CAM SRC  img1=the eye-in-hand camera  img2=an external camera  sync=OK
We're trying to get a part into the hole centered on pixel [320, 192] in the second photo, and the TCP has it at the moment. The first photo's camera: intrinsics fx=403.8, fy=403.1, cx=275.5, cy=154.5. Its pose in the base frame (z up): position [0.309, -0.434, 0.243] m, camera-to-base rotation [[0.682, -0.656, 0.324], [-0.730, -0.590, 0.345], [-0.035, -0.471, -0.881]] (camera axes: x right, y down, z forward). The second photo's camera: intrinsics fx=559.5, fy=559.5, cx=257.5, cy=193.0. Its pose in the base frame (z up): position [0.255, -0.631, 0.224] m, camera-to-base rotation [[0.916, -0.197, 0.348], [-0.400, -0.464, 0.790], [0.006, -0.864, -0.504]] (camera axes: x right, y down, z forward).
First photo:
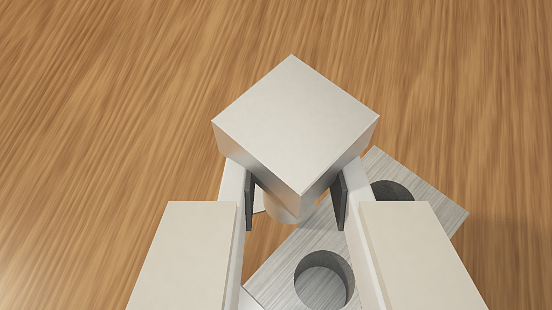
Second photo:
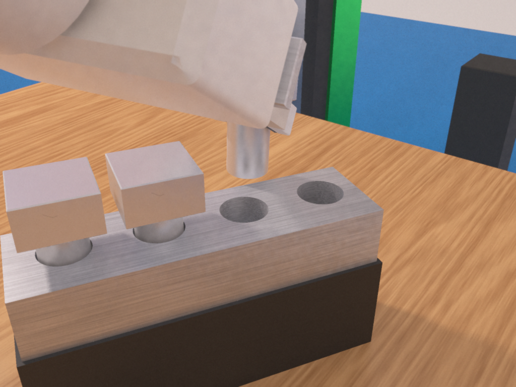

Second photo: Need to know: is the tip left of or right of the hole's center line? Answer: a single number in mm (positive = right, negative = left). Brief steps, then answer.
Tip at [247, 168], hole at [320, 192]
Gap along the axis ≈ 3.5 mm
Pushed straight in, it lands at [247, 174]
Its miss has a component of 73.3 px left
Scale that way ≈ 1.96 px/mm
Offset = 73.3 / 1.96 = 37.4 mm
Final answer: -37.4
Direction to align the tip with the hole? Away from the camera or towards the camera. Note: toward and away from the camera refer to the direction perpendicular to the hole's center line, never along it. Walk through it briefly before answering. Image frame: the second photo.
The second photo: tip at [247, 168], hole at [320, 192]
The first photo: tip at [289, 199], hole at [387, 205]
Let g be the gap along the axis, d the offset away from the second photo's camera, and s the offset to the right in the second photo
s ≈ -37.5 mm
In the second photo it looks 9.6 mm out along the axis: 0.87 g + 0.5 d + 0.04 s = 9.6
In the first photo it looks -34.9 mm across the axis (right is positive): -0.81 d + 0.58 s = -34.9
Solving: g = 3.4 mm, d = 16.2 mm
Final answer: Towards
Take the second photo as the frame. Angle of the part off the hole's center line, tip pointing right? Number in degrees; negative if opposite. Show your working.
Tip at [247, 168]
20 mm back along its center line: [248, 133]
If it were straight, that would be at [247, 133]
The difference has a component of 1.3 px right
At about 1.98 px/mm, that's 1.3 / 1.98 = 0.7 mm
Its top leans asin(0.7 / 20) = 2° that way, so its tip points left
Final answer: -2
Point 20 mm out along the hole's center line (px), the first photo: [399, 186]
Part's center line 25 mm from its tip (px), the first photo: [291, 173]
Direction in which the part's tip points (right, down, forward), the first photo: [0.00, 0.47, 0.88]
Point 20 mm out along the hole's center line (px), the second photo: [322, 156]
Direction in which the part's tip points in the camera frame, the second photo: [-0.04, 0.86, 0.52]
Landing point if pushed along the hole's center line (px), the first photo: [289, 202]
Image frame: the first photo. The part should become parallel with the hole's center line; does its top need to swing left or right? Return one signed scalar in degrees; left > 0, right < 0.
+2
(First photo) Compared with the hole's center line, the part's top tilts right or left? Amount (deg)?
2° right
